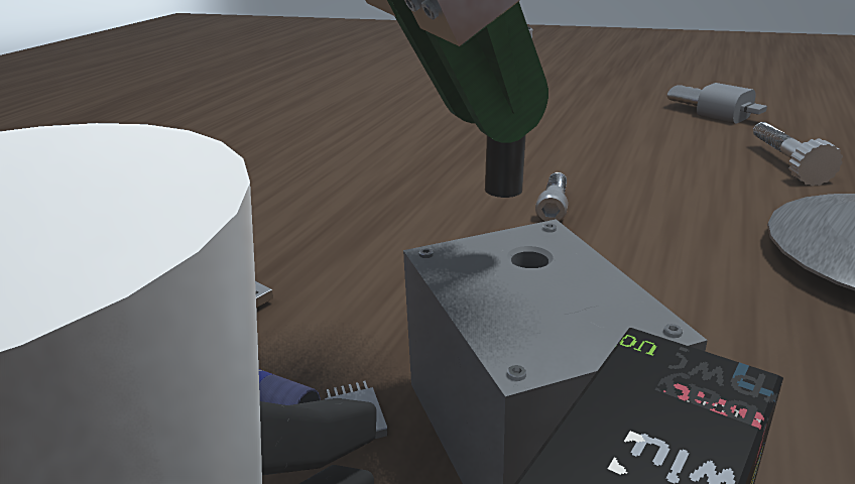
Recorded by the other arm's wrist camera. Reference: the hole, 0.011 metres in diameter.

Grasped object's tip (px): x=503, y=191
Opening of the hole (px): x=529, y=256
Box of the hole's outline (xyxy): [511, 247, 548, 266]
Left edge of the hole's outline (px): x=511, y=256
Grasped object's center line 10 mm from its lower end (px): x=505, y=157
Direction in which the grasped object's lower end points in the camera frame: [0.01, 0.91, 0.41]
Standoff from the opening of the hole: 2.17 cm
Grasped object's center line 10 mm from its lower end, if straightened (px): x=504, y=157
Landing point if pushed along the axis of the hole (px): x=502, y=259
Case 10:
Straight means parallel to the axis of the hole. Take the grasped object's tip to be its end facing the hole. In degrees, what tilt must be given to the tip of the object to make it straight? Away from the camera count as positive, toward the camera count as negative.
+4°
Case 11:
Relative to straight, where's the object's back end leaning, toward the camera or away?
It's leaning away from the camera.
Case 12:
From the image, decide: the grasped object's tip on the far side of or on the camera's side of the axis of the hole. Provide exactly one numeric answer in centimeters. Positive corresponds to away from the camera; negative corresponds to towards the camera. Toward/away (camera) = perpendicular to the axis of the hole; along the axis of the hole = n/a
-0.20
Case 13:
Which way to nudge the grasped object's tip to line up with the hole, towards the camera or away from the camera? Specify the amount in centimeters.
0.20 cm away
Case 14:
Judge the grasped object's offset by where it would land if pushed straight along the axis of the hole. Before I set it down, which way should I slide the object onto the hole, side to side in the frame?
Right
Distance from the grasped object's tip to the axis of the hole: 0.83 cm
